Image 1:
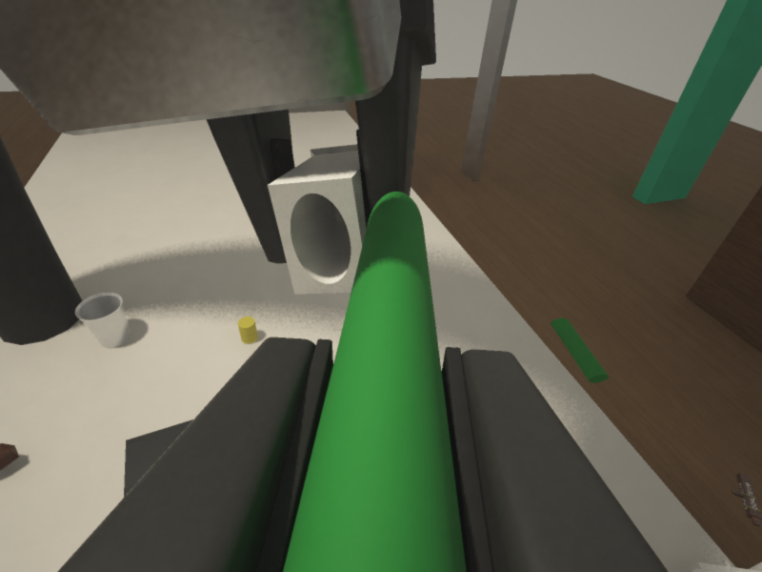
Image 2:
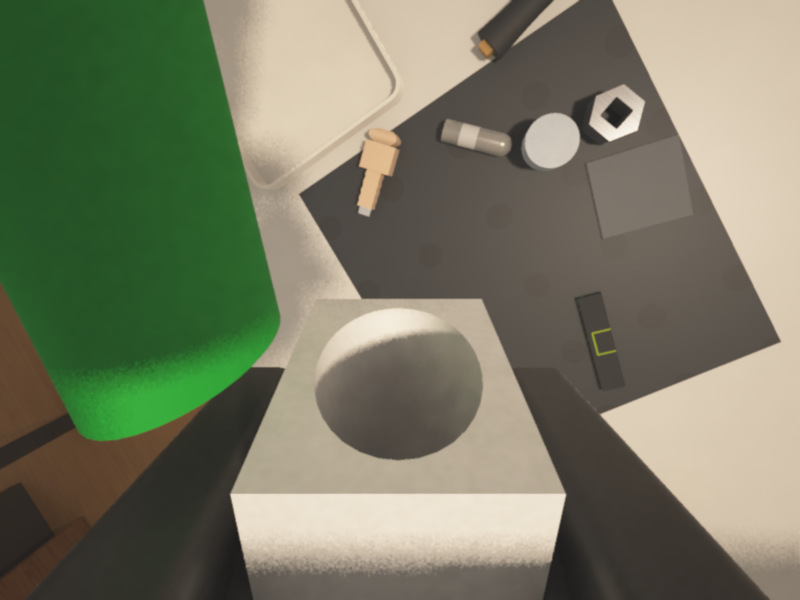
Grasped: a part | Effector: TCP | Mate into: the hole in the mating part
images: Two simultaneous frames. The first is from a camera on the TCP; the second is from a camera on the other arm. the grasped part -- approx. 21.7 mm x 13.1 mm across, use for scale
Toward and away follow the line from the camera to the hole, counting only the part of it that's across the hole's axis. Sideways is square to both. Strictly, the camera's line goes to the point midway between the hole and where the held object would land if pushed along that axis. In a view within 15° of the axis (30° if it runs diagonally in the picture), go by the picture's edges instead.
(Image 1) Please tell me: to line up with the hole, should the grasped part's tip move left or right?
Left
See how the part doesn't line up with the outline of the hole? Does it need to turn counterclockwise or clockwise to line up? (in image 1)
counterclockwise
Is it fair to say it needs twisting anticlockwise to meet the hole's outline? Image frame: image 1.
Yes
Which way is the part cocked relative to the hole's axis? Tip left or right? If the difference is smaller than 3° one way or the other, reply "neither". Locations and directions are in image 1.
Left
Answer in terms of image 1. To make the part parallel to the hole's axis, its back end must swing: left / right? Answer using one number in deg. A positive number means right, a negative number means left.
-5
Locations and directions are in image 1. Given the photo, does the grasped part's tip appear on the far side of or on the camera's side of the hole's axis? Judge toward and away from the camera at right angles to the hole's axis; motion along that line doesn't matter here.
Camera's side
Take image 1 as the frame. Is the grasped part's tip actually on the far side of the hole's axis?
No
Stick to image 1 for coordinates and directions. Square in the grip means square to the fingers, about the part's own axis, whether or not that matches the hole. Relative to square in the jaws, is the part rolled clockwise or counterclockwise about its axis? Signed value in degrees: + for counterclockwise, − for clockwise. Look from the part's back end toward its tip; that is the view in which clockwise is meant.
0
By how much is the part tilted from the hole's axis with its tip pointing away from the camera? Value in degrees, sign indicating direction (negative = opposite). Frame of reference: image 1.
4
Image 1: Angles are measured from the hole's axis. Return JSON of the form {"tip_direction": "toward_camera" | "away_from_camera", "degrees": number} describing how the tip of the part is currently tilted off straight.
{"tip_direction": "away_from_camera", "degrees": 4}
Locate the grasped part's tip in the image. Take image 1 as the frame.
[394, 238]
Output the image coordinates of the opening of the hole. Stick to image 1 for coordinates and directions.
[320, 240]
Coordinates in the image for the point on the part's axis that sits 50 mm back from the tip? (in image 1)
[386, 389]
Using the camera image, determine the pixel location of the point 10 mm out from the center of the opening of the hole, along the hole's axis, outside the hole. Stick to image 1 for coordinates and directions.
[307, 258]
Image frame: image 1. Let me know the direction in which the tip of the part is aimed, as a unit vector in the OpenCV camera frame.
[0.05, -0.46, 0.89]
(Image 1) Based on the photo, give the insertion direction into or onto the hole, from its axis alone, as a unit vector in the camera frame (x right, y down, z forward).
[0.16, -0.47, 0.87]
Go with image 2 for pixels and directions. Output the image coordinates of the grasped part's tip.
[195, 353]
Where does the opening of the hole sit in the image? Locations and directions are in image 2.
[398, 363]
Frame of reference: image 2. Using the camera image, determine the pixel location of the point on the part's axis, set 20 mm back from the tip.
[109, 106]
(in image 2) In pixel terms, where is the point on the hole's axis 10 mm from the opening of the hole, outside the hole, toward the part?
[398, 256]
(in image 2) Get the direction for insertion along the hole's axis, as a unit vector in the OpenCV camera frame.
[0.00, 0.91, 0.41]
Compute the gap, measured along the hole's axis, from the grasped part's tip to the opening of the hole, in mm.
0.9 mm
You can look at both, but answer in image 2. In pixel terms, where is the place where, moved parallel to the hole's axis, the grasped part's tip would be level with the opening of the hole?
[197, 361]
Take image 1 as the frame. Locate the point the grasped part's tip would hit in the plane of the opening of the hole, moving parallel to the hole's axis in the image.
[395, 237]
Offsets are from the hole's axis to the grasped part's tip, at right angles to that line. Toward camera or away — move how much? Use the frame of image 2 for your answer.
5.0 mm toward the camera.
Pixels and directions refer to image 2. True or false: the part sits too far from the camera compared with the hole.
True
